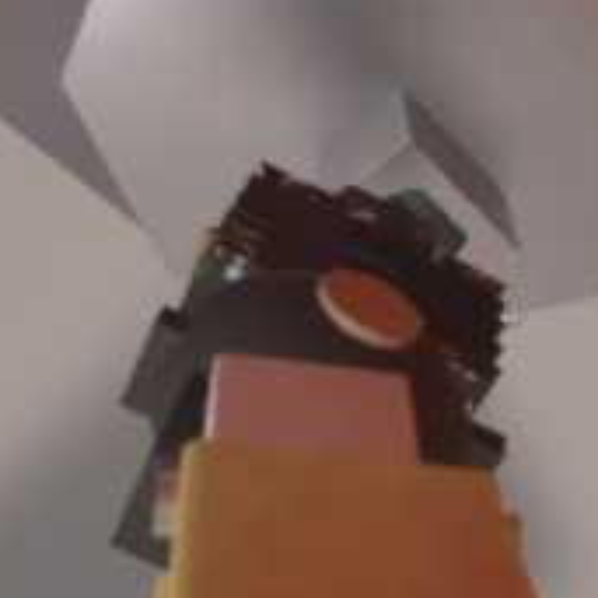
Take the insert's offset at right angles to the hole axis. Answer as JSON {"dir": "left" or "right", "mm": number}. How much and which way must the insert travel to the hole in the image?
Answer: {"dir": "right", "mm": 8.2}
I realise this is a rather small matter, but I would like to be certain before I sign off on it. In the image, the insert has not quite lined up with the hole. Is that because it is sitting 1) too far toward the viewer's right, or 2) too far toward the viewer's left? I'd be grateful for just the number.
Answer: 2
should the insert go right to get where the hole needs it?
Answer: yes
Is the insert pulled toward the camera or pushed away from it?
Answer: pulled
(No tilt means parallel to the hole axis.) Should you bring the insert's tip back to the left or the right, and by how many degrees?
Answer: The left, 9°
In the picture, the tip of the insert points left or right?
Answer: right
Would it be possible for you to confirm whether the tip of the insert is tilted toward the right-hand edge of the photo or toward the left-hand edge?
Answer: It is tilted toward the right-hand edge.
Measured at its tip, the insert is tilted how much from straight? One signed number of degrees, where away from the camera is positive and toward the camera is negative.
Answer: +11°
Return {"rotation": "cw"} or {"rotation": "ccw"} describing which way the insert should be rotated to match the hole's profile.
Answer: {"rotation": "cw"}
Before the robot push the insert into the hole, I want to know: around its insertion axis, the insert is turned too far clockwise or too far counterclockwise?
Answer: Too far counterclockwise
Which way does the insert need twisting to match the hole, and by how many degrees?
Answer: Clockwise, 23°
